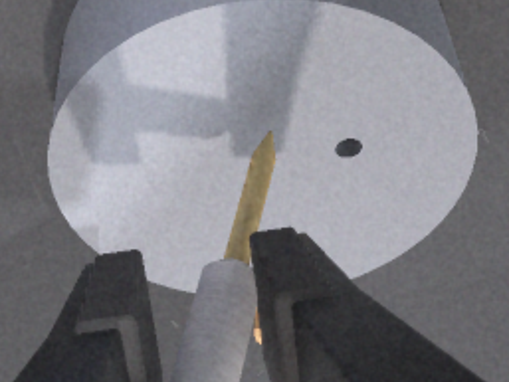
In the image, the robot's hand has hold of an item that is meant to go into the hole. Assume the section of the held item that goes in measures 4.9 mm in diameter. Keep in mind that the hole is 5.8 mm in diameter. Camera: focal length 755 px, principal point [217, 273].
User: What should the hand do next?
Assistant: Swing the item's back end 15° right, pivoting on its leading end. Shift the item 15.5 mm right and 10.2 mm to the far side. Then push it straight in.
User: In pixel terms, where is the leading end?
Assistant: [270, 131]
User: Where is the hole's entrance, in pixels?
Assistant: [348, 148]
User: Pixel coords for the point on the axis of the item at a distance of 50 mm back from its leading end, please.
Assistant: [214, 342]
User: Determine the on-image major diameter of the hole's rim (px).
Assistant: 27 px
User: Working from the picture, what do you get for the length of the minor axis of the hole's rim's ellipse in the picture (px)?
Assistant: 19 px
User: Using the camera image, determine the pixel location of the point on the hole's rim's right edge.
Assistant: [362, 146]
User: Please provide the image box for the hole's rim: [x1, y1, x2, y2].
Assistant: [335, 138, 362, 157]
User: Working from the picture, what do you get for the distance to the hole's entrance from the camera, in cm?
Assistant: 16.6 cm
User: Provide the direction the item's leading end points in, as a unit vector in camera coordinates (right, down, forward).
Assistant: [0.23, -0.82, 0.53]
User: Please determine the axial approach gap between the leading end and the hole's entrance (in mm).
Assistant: 1.7 mm
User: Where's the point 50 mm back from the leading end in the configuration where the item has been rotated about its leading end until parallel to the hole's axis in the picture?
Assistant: [291, 344]
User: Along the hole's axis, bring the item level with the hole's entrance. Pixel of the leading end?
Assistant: [270, 126]
